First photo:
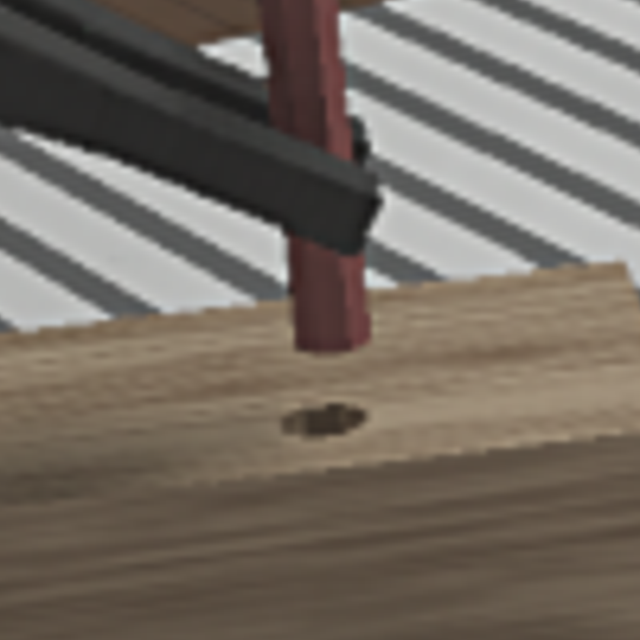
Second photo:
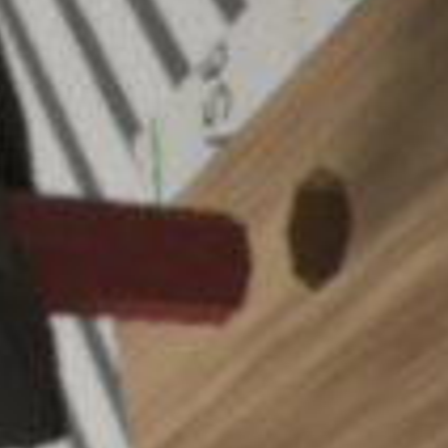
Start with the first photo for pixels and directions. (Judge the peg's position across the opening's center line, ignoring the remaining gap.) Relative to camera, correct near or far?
Near
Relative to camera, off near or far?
Far
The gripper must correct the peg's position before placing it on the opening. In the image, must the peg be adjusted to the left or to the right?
To the left
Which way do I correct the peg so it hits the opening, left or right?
left
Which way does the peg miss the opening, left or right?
right
